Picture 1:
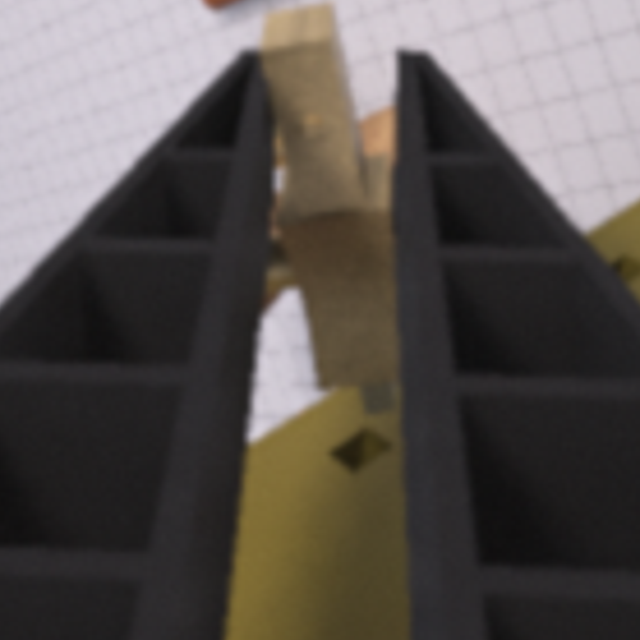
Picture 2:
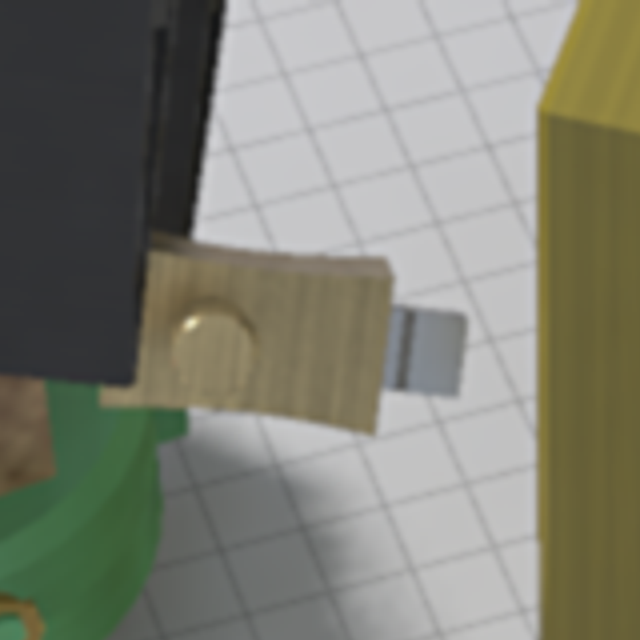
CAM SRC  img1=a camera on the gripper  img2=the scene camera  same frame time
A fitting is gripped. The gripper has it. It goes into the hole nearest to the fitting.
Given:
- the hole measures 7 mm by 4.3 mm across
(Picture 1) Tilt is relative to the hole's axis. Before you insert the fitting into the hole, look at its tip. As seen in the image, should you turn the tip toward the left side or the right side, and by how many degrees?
The left side, 17.6 degrees
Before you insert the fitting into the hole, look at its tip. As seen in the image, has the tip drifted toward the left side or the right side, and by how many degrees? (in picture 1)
The right side, 17.6 degrees
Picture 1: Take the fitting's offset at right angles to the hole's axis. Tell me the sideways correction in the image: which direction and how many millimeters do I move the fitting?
Left, 1 mm
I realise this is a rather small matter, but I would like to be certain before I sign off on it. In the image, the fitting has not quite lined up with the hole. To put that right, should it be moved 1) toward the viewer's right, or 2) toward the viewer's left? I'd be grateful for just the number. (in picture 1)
2
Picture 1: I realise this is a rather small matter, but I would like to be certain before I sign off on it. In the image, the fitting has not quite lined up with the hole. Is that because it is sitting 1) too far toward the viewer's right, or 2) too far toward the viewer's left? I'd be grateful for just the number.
1
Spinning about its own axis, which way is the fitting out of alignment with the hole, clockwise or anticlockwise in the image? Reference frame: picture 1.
It's out anticlockwise.
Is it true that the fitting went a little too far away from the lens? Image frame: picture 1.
No
